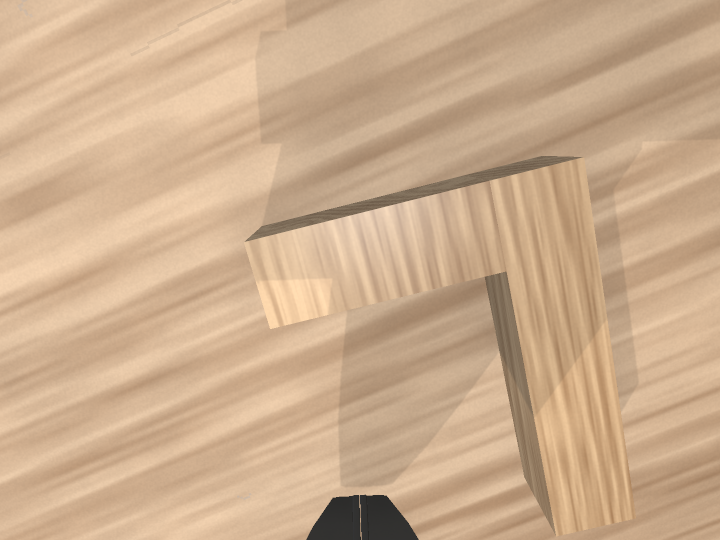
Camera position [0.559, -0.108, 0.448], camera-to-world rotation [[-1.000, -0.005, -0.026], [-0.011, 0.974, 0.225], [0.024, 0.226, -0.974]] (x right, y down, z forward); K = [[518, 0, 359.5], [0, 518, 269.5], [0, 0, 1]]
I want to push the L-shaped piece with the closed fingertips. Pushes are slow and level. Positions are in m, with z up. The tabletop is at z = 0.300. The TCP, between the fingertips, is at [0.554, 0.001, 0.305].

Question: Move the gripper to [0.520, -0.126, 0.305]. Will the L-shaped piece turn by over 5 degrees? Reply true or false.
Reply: true

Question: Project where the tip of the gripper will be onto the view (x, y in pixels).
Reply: [494, 82]

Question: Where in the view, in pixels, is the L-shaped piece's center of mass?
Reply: [485, 309]
